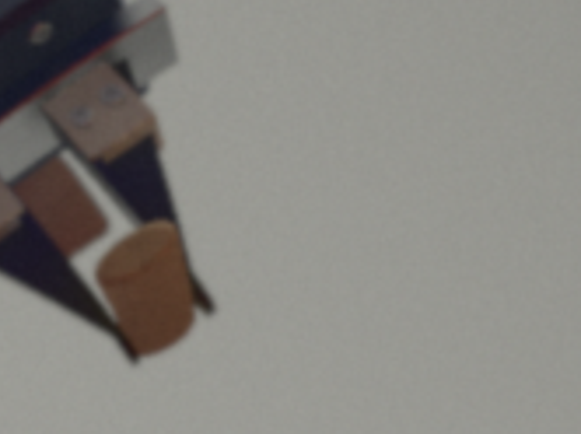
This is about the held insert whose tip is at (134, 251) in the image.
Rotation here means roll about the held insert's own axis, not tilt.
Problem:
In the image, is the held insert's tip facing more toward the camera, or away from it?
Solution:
Toward
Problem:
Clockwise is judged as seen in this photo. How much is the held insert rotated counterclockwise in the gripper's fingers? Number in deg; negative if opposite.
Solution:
0
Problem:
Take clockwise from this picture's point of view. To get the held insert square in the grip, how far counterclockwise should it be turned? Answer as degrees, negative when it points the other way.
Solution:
0
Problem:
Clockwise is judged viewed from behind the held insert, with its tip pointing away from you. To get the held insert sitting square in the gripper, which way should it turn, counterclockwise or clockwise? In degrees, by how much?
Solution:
0°
